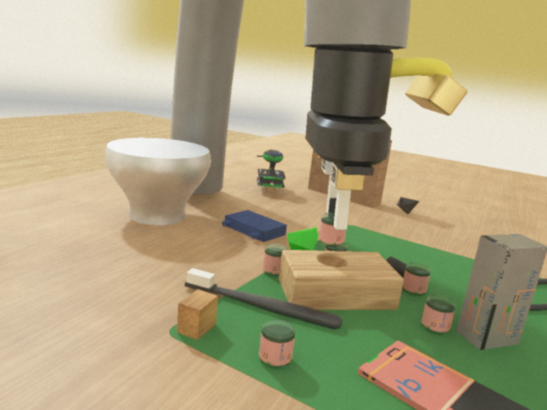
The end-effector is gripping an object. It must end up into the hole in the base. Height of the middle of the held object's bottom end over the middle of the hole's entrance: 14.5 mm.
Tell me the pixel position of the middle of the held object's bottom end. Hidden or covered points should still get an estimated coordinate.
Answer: (331, 243)
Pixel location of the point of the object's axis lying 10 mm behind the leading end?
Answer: (332, 232)
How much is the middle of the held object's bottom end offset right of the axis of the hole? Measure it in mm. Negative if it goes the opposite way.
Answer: -3.3
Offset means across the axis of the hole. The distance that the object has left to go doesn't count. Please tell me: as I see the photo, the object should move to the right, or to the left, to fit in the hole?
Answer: To the right
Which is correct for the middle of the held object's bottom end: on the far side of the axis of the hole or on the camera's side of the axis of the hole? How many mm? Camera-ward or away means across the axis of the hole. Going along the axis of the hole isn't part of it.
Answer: Can't tell exactly from this view: somewhere between 3.0 mm to the camera's side and 7.0 mm to the far side. A closer look or another angle would help.
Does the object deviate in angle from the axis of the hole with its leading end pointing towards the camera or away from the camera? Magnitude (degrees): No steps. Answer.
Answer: 2.5° away
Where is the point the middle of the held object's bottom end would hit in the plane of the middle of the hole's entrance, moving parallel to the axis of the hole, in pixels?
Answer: (329, 258)
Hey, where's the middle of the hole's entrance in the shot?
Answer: (332, 259)
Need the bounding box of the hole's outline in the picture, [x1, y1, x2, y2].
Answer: [317, 253, 347, 266]
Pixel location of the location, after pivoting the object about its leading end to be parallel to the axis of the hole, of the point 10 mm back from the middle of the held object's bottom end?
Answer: (333, 232)
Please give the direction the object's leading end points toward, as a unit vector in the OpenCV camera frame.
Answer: [-0.06, 0.94, 0.34]
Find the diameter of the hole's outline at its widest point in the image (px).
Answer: 30
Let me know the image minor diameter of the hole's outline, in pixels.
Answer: 12
